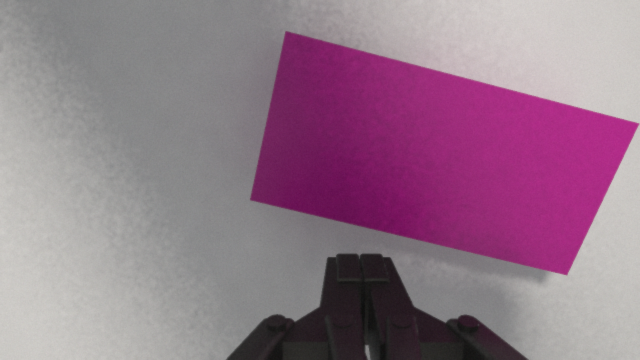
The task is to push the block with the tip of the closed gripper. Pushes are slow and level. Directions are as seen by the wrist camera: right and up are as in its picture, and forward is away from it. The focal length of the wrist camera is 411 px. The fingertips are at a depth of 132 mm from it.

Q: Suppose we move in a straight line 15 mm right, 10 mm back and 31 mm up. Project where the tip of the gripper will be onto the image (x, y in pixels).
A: (413, 187)

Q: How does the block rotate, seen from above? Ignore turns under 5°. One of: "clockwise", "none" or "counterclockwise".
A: none

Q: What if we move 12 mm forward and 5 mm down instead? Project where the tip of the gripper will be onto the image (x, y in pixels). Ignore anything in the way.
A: (355, 290)
